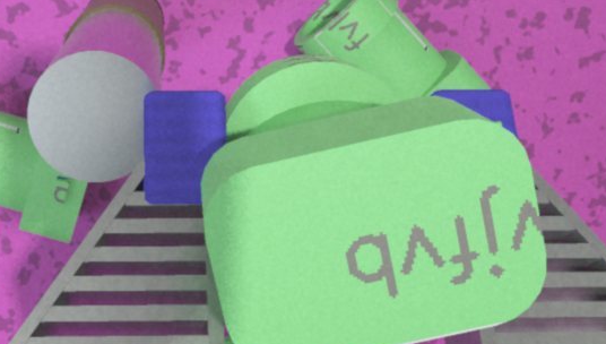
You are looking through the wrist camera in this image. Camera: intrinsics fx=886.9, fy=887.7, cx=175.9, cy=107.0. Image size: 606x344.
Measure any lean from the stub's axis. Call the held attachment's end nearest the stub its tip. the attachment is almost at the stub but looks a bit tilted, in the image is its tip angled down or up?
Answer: its tip is angled down.
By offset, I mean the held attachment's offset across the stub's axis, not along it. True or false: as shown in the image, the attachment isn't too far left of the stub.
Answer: True
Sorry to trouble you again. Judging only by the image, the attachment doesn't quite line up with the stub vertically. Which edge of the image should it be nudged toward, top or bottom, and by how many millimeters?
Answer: Top, 4 mm
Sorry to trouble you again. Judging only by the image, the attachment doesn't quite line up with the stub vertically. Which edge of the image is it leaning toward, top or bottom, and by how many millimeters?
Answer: Bottom, 4 mm
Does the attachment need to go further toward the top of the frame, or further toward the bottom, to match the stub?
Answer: Further toward the top
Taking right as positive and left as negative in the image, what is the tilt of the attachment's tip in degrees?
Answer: 1.6°
